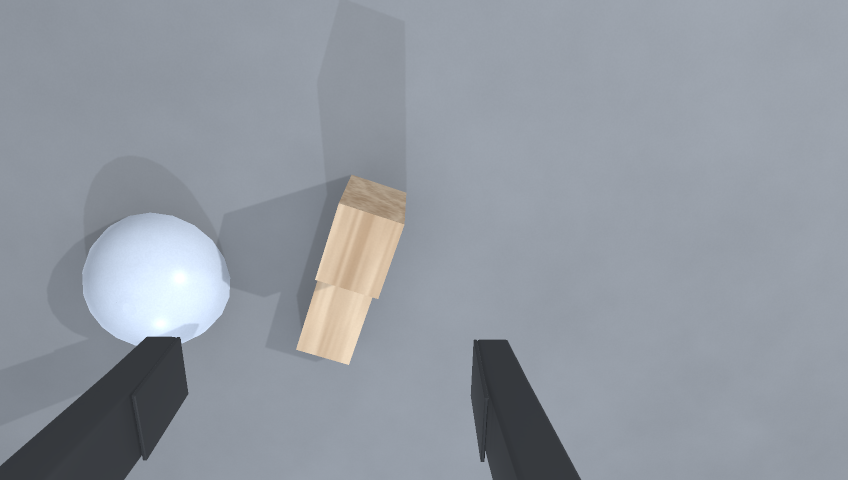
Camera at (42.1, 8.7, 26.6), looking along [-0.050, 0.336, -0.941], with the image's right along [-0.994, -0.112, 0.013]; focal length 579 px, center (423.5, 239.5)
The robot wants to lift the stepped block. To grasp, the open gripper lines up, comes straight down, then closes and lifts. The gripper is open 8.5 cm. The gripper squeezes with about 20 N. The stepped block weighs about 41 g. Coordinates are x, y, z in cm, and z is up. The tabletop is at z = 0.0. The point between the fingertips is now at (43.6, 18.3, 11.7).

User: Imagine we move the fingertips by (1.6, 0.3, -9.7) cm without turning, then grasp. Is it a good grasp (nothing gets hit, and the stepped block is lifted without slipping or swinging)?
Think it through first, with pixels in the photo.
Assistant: Open fingertips: (228, 252) and (415, 254)
Their height above the table: 2.0 cm
Way in: clear.
The fingers overlap it by 2.8 cm from their tips.
Width at the pads: 2.8 cm
Once gripped, the pads press on it head-on.
Weight: about 41 g
Center of mass: (355, 258), 0.4 cm horizontally from the middle of where it's gripped
The pads can hold that.
Answer: Yes

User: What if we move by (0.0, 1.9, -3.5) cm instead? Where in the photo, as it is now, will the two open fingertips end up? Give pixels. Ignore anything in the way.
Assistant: (222, 358) and (456, 359)

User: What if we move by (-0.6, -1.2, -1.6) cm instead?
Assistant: (223, 306) and (491, 308)

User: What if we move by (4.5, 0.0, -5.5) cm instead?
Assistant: (120, 276) and (343, 278)
